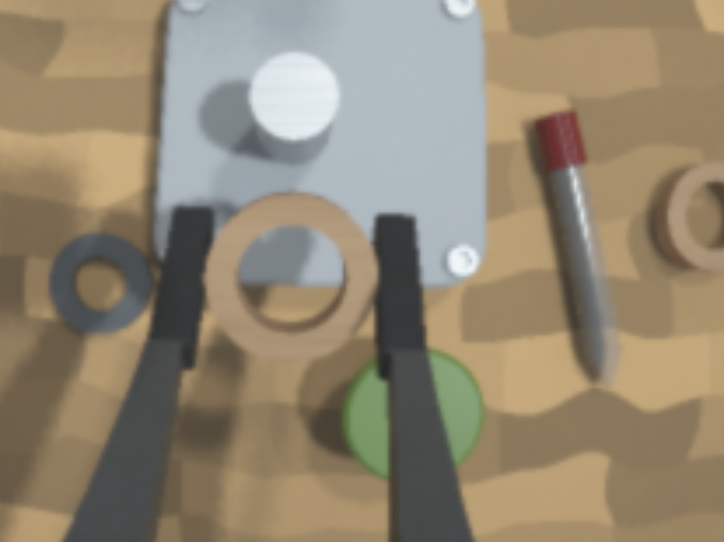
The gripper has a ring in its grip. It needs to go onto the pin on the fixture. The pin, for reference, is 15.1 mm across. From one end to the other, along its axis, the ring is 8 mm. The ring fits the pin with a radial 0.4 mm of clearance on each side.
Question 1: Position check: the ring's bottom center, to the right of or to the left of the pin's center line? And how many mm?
left, 1.2 mm

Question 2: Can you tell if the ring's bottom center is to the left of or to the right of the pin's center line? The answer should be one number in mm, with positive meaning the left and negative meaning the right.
1.2

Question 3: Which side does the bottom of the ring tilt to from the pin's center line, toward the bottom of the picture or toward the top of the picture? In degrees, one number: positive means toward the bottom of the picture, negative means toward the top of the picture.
-9.7

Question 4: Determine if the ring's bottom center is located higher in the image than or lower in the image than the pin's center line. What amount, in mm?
lower, 29.9 mm

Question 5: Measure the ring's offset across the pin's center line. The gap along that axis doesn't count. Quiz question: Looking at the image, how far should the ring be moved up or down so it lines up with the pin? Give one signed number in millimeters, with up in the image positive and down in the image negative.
+29.9 mm
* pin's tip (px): (294, 95)
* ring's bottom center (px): (290, 271)

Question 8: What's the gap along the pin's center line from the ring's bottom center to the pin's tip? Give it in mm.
Can't tell exactly from nearly end-on: roughly 5 to 22 mm. A side view would help.
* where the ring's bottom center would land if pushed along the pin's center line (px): (290, 272)
